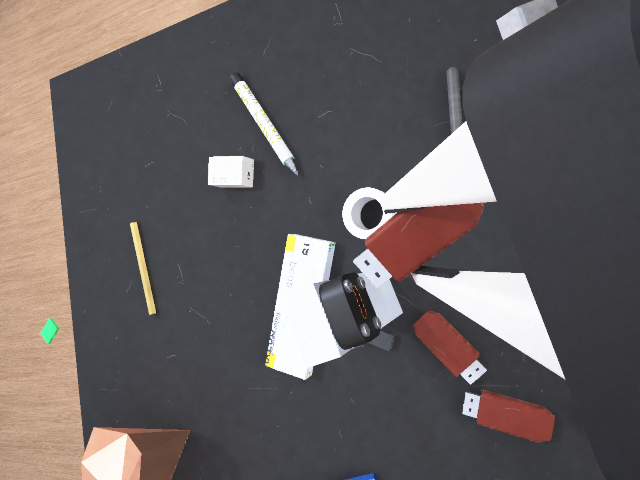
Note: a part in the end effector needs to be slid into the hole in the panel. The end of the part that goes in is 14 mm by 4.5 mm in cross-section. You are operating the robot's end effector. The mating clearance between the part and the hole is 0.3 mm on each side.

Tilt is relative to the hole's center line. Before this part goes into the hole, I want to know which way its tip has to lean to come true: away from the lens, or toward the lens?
Toward the lens
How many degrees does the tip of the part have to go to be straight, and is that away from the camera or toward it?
6°, toward the camera
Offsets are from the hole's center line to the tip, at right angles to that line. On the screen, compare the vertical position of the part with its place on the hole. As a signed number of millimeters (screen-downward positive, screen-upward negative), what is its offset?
-10 mm
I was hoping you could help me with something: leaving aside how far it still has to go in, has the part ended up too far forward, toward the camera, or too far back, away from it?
forward
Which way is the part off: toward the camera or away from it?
Toward the camera, 22 mm.
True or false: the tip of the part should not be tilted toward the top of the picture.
False
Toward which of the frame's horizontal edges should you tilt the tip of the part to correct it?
Toward the top edge
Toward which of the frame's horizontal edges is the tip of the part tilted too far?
Toward the bottom edge
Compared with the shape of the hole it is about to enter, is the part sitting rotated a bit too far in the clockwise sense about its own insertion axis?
No
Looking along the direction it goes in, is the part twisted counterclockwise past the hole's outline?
Yes.
